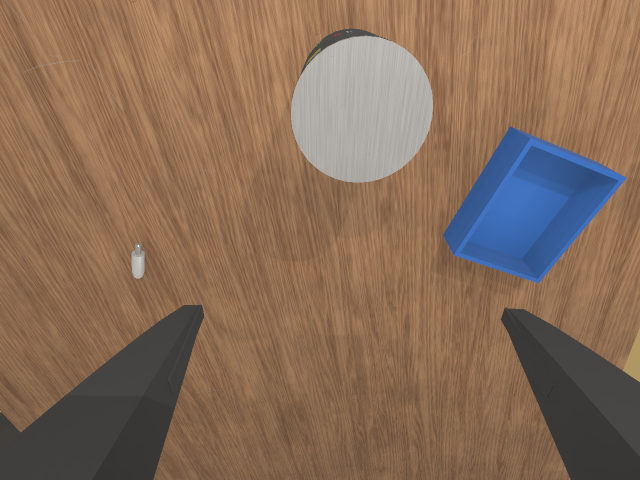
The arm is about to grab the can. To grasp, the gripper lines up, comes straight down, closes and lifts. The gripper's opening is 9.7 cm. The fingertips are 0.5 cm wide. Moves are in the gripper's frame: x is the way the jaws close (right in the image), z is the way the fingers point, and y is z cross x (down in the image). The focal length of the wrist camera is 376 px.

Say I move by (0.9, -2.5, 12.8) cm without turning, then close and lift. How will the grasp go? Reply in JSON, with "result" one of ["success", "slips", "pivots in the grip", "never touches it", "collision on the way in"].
{"result": "success"}

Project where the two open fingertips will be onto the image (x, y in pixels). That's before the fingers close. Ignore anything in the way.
(273, 129) and (440, 131)

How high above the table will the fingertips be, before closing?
9.2 cm
